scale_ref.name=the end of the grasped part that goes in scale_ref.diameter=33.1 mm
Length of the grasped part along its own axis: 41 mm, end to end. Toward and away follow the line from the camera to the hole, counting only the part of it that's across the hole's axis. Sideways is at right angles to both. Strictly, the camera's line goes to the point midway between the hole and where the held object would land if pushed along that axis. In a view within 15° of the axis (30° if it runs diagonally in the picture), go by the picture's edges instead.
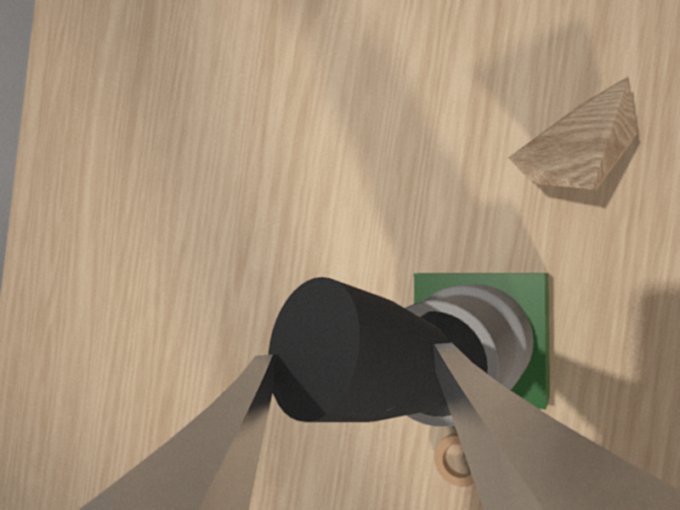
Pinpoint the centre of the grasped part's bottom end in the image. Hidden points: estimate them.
(418, 366)
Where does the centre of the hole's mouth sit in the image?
(434, 363)
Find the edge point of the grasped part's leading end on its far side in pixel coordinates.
(389, 388)
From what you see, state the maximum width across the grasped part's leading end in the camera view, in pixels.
89 px
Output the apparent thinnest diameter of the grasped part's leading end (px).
67 px
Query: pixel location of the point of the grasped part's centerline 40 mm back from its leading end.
(312, 347)
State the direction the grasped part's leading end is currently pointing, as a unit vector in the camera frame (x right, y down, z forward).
[0.74, 0.25, 0.63]
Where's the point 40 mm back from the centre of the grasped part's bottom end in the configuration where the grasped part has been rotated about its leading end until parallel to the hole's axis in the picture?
(368, 395)
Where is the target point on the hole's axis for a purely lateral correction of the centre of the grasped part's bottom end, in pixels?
(419, 372)
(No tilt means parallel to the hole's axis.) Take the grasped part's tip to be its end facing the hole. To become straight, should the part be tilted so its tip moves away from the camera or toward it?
It should be tilted so its tip moves away from the camera.
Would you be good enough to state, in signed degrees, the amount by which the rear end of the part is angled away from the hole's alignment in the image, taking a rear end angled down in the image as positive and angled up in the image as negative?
-25°
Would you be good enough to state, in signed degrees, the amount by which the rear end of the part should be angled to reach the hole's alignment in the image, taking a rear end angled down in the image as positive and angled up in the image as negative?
+25°
